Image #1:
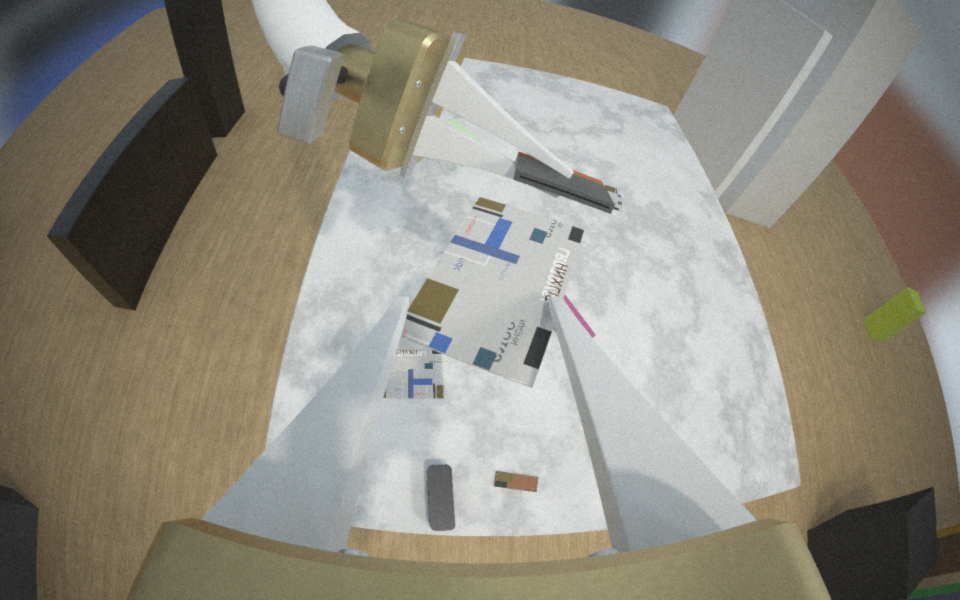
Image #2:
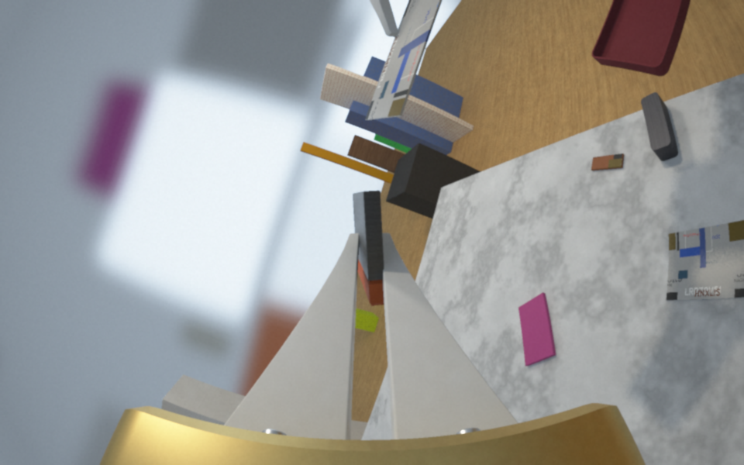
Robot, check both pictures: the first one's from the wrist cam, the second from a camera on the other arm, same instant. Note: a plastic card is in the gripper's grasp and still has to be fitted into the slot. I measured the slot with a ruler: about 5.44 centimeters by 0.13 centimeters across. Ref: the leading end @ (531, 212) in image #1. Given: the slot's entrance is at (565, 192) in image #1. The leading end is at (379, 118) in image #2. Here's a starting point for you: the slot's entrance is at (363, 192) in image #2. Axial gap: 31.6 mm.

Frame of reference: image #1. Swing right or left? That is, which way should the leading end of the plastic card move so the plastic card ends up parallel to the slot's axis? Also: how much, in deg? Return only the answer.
19° left
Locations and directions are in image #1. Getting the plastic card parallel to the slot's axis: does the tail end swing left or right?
right
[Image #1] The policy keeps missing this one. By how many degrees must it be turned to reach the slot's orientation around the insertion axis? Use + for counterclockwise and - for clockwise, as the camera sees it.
-8°
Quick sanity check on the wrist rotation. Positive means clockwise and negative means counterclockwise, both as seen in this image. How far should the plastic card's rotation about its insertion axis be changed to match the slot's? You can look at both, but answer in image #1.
8°
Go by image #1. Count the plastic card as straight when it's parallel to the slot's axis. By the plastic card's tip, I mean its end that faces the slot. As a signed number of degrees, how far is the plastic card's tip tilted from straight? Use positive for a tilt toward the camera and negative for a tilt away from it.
+13°
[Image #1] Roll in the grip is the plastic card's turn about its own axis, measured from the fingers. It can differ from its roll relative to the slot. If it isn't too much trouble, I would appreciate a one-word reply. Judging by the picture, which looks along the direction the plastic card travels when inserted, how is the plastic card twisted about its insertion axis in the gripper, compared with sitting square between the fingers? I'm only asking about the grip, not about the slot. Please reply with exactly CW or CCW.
CW
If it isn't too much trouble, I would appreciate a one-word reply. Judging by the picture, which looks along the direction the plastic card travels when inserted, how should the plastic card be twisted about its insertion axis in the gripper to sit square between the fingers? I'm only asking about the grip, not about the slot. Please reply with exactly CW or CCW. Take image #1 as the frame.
CCW
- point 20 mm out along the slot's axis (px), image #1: (569, 204)
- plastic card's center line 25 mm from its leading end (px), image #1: (515, 246)
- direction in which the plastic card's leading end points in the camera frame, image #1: [0.37, -0.74, 0.56]
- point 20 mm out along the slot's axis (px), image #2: (361, 151)
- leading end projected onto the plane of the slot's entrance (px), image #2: (383, 190)
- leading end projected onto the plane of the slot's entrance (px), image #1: (530, 191)
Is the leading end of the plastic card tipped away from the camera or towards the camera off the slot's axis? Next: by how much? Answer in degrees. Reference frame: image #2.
8° away
